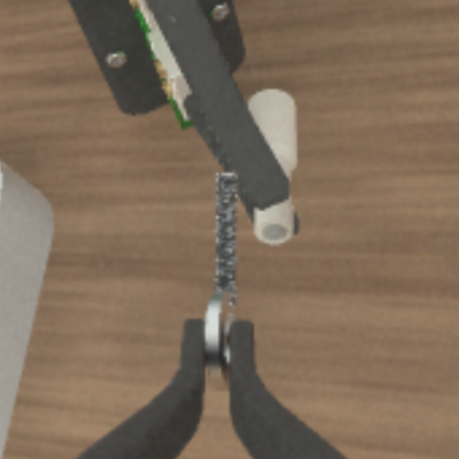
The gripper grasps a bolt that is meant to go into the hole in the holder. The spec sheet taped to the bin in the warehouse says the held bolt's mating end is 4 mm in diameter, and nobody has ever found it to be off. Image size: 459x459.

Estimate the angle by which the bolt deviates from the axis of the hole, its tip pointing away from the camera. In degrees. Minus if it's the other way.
-24

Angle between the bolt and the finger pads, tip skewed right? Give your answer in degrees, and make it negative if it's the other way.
0

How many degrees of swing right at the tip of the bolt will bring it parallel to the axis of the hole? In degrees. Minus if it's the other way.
-1

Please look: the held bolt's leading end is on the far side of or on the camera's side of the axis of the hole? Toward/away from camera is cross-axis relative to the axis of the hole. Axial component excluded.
Camera's side

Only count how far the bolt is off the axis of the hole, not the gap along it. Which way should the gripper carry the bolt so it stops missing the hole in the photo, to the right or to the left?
It should carry it to the right.
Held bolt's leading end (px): [227, 175]
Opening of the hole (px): [274, 232]
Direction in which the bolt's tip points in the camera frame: [0.02, -0.97, 0.26]
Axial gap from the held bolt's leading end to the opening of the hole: 3 mm
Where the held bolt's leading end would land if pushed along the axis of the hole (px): [227, 162]
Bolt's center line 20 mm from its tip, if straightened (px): [225, 265]
